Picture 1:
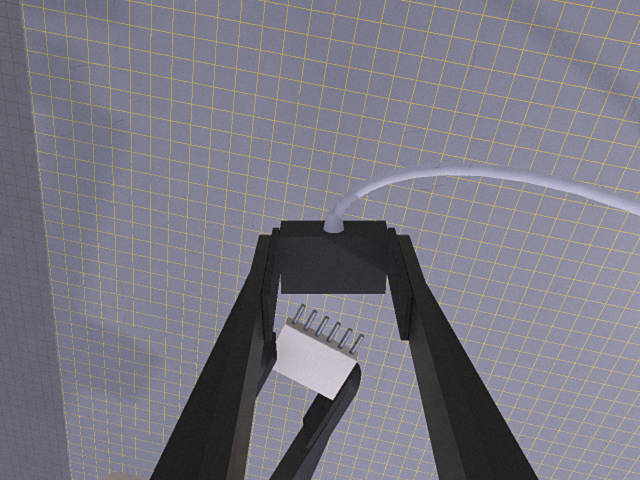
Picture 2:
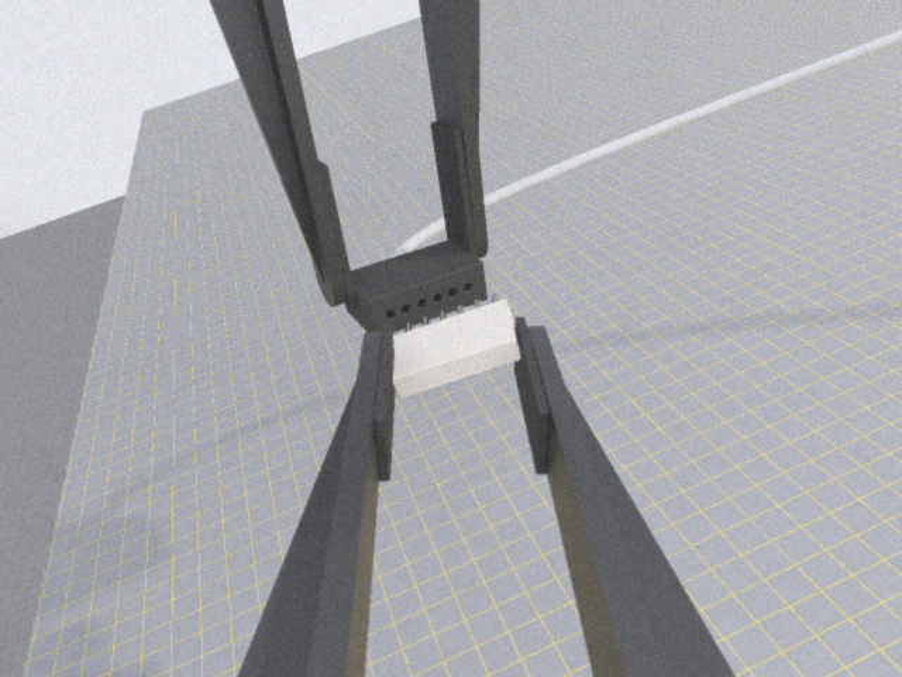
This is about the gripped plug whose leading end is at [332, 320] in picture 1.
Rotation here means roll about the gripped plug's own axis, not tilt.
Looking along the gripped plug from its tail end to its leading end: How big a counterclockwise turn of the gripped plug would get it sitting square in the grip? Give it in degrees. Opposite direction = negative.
-18
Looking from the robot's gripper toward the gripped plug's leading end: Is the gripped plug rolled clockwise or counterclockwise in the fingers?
Counterclockwise
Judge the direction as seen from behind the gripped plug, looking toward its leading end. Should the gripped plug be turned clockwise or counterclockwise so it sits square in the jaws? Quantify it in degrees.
Clockwise, 18°
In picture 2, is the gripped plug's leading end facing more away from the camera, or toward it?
Away
